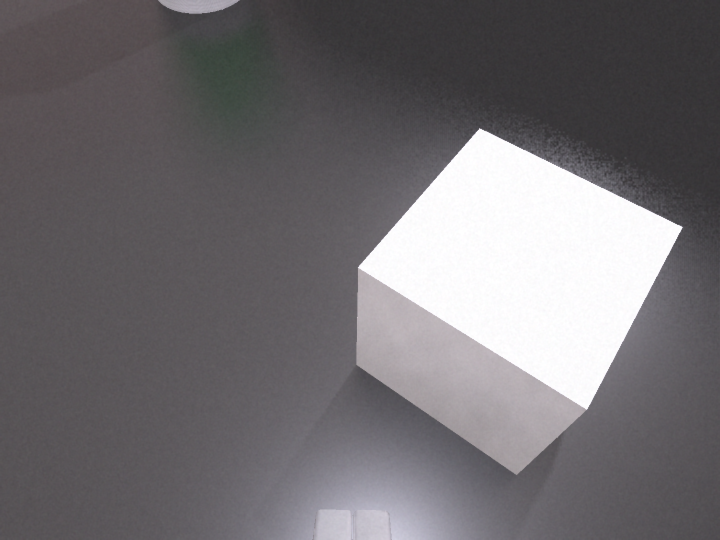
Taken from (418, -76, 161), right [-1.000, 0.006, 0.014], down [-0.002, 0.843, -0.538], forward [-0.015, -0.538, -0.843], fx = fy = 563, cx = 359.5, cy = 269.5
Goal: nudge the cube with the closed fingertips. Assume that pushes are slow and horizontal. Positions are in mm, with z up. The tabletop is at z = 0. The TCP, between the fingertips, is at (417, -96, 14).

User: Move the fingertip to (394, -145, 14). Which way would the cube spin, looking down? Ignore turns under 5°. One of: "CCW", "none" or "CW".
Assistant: CW

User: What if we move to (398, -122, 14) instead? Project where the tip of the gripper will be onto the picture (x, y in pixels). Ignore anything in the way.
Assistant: (424, 425)
